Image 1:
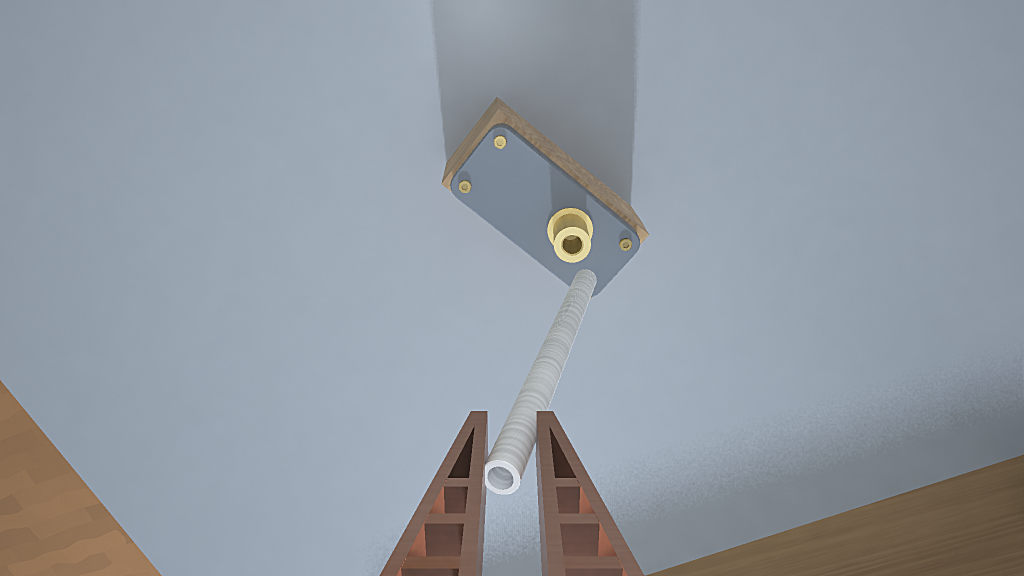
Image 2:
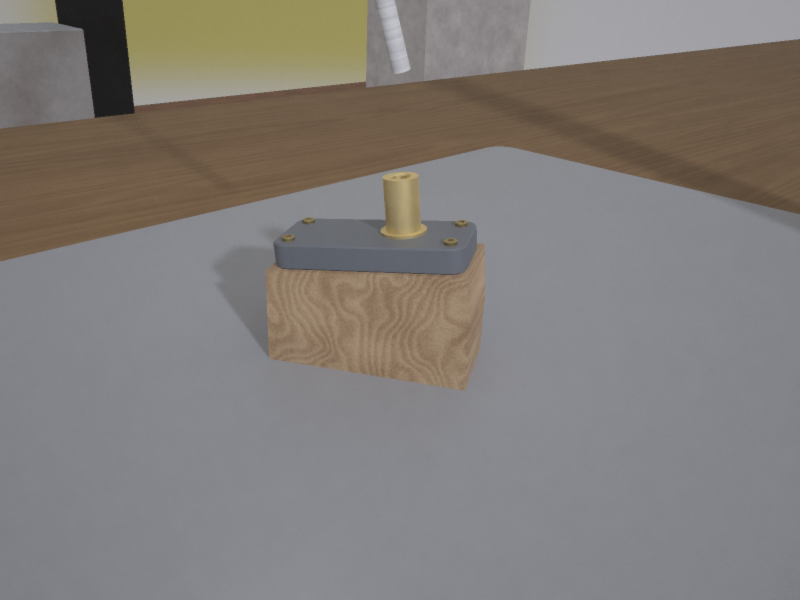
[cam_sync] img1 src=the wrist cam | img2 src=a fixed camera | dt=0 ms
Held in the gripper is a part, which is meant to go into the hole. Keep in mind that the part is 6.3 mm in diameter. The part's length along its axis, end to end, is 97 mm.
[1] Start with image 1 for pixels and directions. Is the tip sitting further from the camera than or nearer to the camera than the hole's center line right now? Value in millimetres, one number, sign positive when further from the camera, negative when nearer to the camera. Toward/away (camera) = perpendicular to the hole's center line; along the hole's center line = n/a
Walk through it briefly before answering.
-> Image 1: tip at (585, 279), hole at (572, 244)
Image 2: tip at (401, 70), hole at (400, 176)
Let g be the gap along the axis, d the offset away from image 1's camera, and s the offset to the right in image 1
s ≈ 2.3 mm
In image 1 it looks 10.4 mm out along the axis: 0.28 g + 0.96 d - 0.02 s = 10.4
In image 2 it looks 33.8 mm out along the axis: 0.97 g - 0.2 d + 0.14 s = 33.8
Solving: g = 34.7 mm, d = 0.8 mm
So: 0.8

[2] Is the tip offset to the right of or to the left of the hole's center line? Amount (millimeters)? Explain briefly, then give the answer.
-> Tip at (585, 279), hole at (572, 244)
Gap along the axis ≈ 34.7 mm
Pushed straight in, it lands at (579, 246)
Its miss has a component of 6.9 px to the right
Scale that way ≈ 3.0 px/mm
Offset = 6.9 / 3.0 = 2.3 mm
So: 2.3 mm right

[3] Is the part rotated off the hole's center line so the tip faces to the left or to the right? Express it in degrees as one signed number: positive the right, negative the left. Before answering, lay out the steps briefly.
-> Tip at (585, 279)
50 mm back along its center line: (554, 352)
If it were straight, that would be at (599, 354)
The difference has a component of 43.8 px to the left
At about 4.59 px/mm, that's 43.8 / 4.59 = 9.5 mm
Its back end leans asin(9.5 / 50) = 11° that way, so its tip points to the right
So: 11
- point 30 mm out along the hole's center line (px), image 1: (576, 273)
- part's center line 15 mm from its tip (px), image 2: (389, 23)
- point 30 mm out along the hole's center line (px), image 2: (394, 86)
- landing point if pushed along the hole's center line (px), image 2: (407, 175)

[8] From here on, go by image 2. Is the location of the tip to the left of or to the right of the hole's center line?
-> right

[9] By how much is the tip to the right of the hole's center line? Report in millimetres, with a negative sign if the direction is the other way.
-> 2.3

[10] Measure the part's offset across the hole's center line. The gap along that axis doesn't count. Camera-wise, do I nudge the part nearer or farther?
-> nearer

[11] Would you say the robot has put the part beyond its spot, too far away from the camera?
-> Yes
